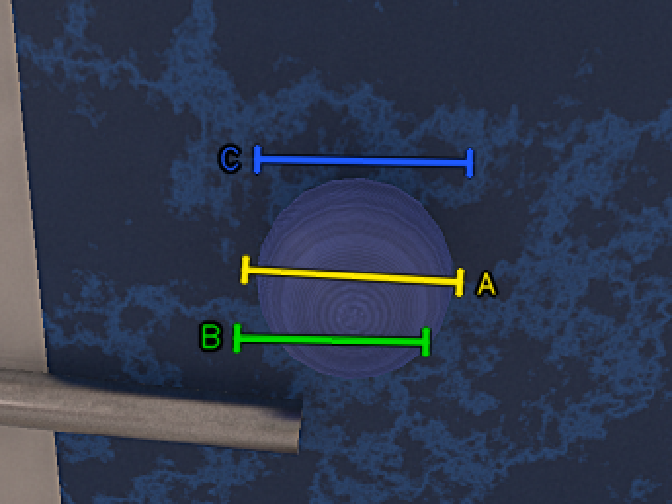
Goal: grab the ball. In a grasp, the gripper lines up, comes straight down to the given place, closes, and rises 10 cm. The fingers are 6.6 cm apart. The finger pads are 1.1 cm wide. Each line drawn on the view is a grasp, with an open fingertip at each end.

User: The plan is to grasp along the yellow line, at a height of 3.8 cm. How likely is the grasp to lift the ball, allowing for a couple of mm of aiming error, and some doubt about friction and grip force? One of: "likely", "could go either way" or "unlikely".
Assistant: likely
